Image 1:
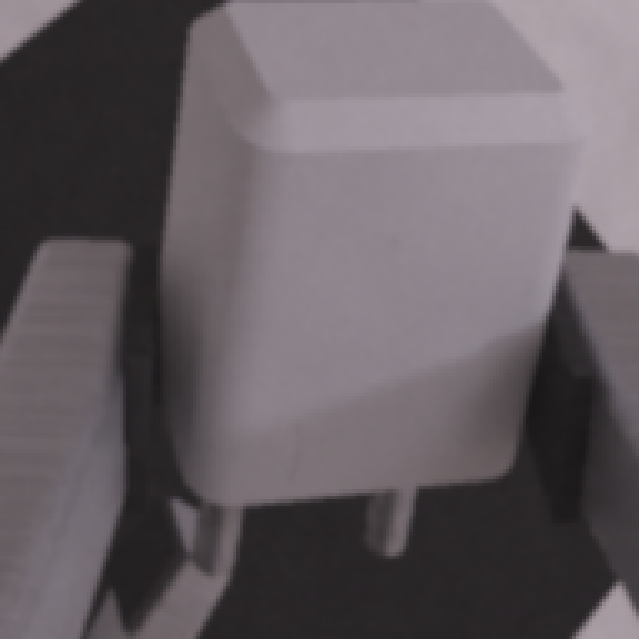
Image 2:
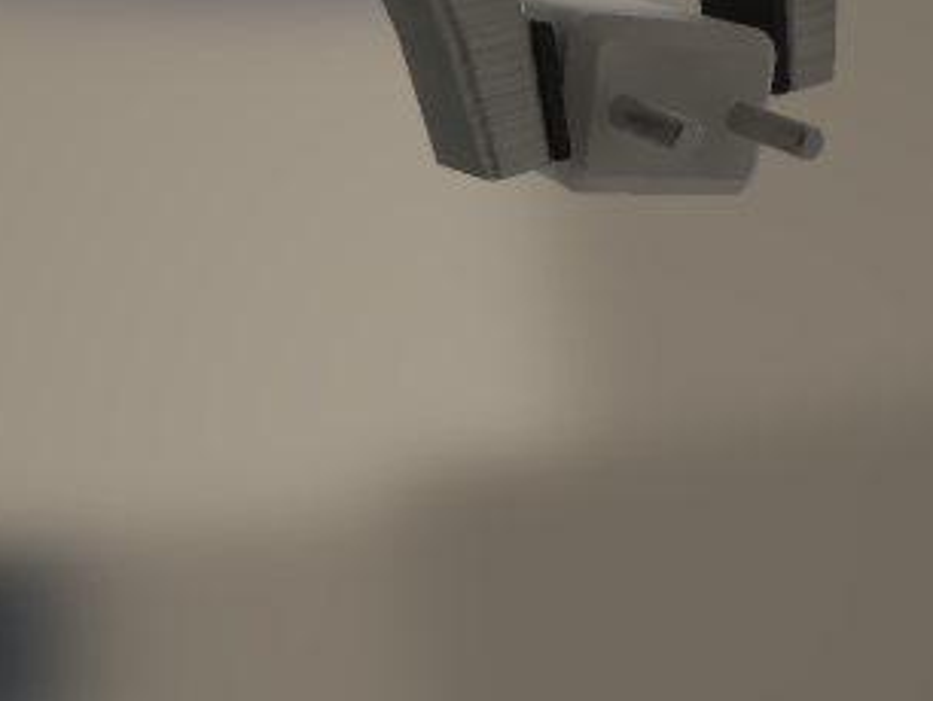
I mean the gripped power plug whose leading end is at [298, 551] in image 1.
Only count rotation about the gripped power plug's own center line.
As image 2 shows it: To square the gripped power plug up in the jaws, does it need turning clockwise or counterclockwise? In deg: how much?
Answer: counterclockwise, 14°

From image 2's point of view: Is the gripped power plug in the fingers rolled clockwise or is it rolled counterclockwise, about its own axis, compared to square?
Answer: clockwise

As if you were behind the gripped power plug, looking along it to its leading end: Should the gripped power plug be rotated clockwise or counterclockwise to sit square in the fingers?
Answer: clockwise
